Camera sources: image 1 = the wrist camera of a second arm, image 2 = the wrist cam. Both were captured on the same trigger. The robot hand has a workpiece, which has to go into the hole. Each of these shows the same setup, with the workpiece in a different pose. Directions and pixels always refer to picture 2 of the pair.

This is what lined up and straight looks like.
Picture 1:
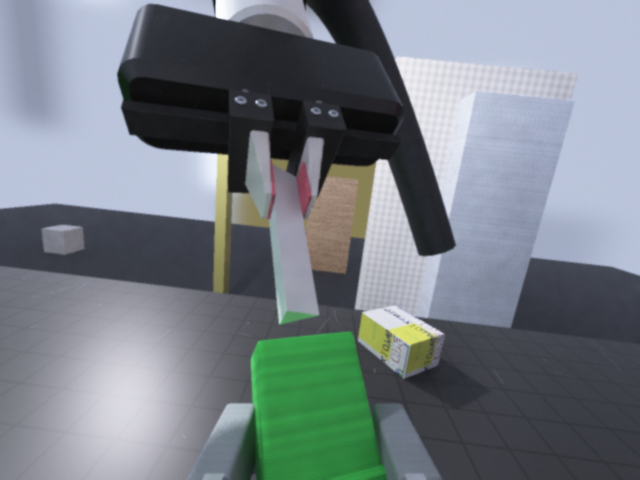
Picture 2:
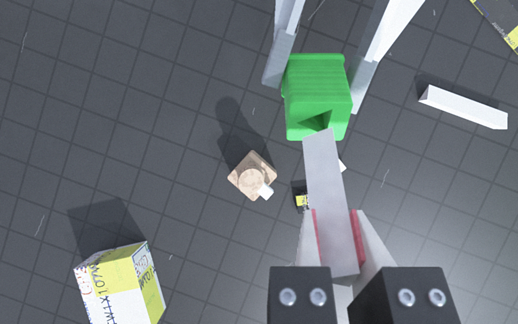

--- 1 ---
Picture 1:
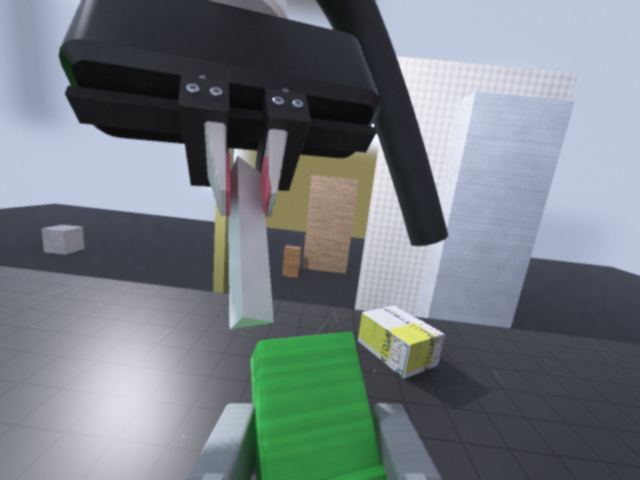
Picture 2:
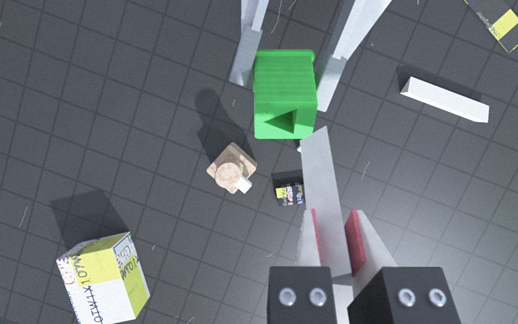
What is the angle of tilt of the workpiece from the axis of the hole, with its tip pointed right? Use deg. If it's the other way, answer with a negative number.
-1
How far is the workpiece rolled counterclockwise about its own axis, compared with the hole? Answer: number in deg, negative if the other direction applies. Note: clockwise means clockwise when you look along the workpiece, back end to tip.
+13
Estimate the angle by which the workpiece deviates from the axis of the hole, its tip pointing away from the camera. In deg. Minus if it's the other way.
+3
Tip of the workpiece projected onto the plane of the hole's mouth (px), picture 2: x=316, y=123

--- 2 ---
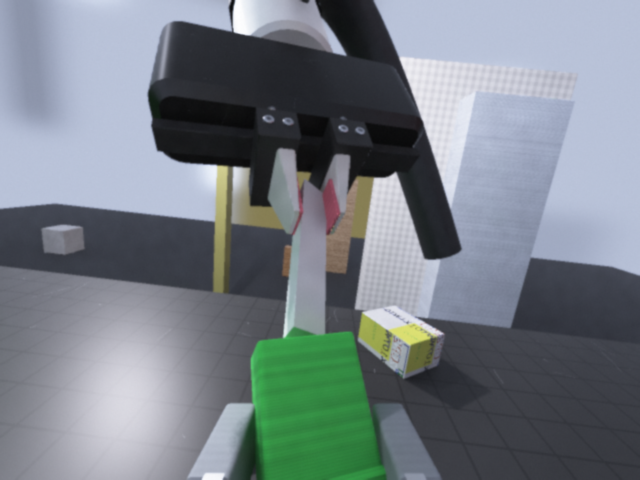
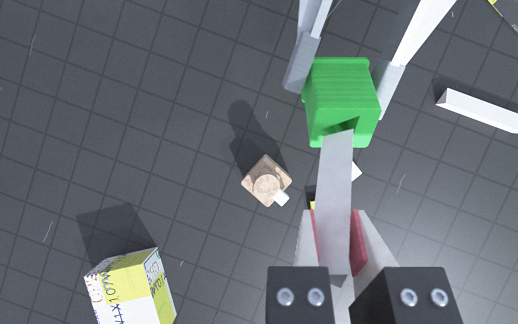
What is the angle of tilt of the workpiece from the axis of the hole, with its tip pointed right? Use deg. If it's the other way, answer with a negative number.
+11
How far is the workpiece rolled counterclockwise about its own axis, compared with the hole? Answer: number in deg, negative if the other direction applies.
+3
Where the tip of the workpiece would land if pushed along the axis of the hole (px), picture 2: x=339, y=132

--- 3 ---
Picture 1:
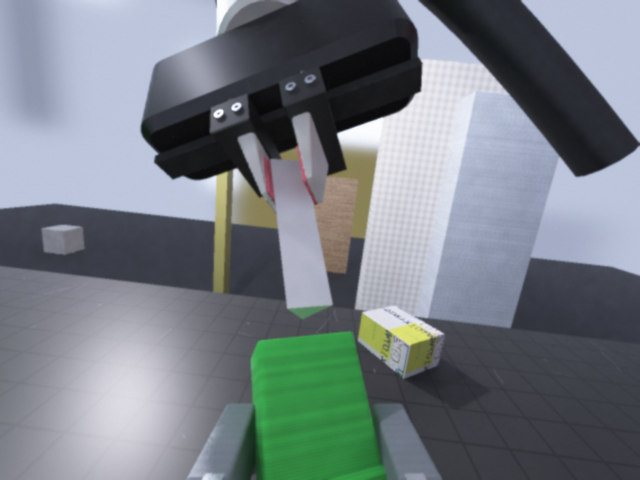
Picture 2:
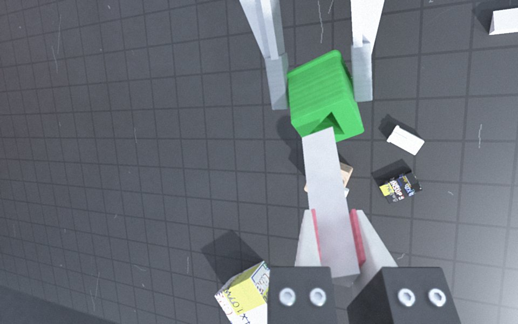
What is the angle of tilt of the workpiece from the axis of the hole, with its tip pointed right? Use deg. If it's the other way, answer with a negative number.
0
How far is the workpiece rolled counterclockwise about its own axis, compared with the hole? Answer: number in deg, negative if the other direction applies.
-31
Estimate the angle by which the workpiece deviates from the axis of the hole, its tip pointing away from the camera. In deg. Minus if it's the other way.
0
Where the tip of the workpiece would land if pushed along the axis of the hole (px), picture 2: x=318, y=122

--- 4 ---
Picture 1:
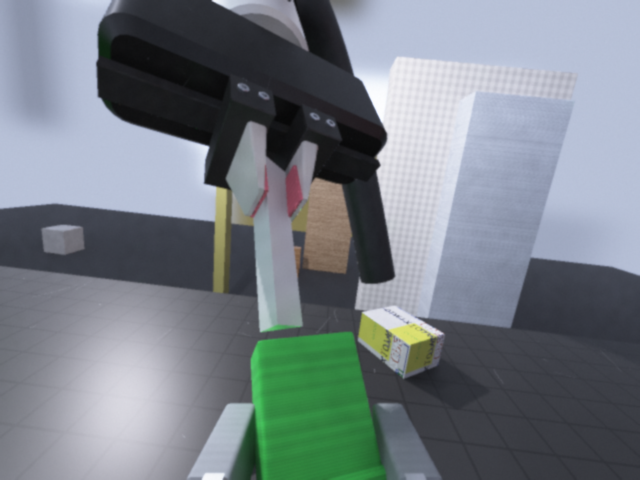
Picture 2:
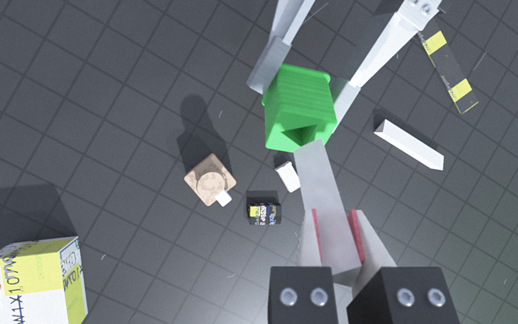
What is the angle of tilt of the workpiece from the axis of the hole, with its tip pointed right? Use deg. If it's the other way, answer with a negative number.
-4
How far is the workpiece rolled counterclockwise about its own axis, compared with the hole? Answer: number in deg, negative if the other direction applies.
+15
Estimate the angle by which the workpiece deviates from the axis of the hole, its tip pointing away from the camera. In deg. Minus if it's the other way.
+7
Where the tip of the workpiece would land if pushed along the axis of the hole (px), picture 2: x=309, y=139
